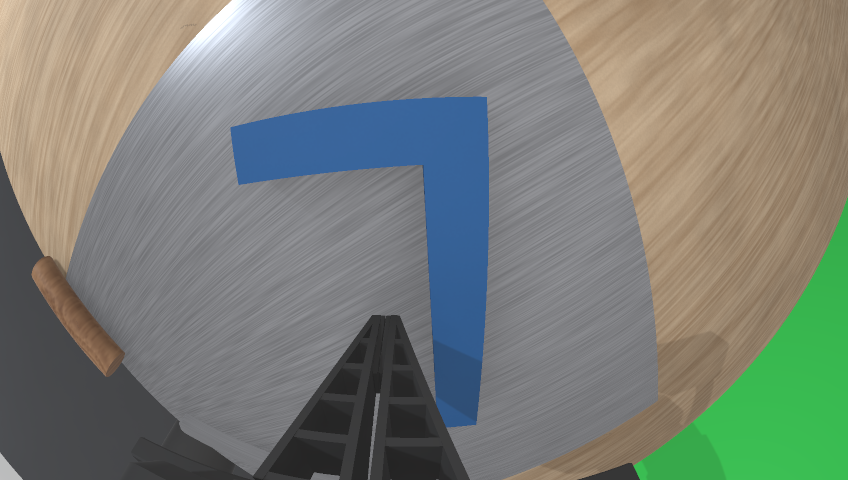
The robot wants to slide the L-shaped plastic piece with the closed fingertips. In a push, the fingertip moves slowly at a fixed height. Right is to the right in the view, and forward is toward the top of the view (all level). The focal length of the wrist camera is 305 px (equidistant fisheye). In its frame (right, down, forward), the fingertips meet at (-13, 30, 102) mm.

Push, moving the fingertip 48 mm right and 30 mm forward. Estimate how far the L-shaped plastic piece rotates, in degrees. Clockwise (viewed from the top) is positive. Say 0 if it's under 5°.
-37

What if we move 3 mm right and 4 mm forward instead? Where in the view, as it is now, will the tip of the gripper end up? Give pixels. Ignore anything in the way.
(394, 317)

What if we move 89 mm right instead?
(613, 310)

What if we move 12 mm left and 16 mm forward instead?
(345, 285)

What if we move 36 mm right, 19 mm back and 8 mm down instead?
(479, 348)
